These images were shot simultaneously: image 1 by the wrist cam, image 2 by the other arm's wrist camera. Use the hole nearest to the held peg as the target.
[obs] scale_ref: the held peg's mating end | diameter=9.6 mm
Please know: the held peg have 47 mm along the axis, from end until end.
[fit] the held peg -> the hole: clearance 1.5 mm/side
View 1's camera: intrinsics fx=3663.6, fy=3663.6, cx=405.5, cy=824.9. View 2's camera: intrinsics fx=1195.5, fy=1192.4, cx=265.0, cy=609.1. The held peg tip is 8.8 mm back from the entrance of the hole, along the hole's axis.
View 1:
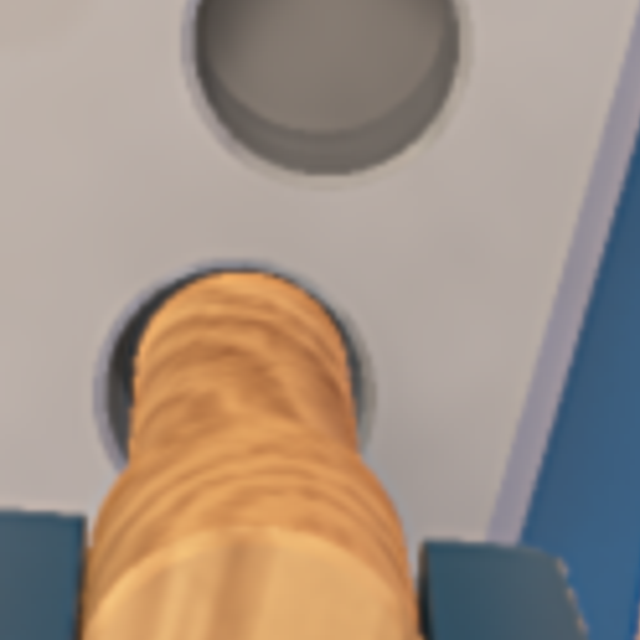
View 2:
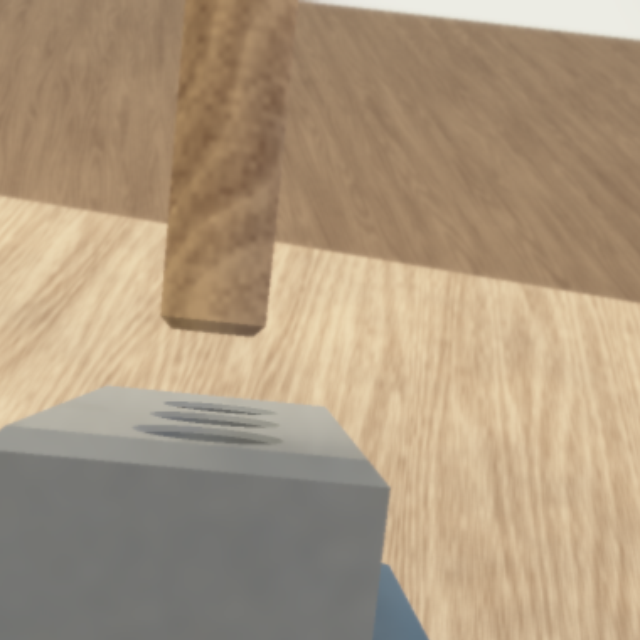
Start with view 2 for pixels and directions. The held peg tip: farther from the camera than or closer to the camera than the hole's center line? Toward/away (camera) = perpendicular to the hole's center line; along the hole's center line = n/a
Farther

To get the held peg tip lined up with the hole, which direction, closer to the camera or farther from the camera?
Closer

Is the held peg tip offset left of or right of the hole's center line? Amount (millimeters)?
0 mm

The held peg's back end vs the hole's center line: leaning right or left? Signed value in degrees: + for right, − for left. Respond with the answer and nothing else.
0

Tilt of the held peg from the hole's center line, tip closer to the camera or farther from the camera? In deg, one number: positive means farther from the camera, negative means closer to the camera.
0

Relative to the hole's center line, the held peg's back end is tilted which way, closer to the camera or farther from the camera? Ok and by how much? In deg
0°
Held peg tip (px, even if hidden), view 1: (241, 371)
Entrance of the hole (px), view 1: (234, 397)
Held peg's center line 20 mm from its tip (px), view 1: (245, 489)
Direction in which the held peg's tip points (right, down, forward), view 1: [-0.05, -0.35, 0.93]
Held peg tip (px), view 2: (212, 332)
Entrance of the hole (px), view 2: (208, 434)
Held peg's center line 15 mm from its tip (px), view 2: (227, 158)
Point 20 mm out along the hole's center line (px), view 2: (227, 200)
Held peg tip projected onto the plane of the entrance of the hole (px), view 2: (203, 430)
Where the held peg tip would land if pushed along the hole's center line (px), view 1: (241, 327)
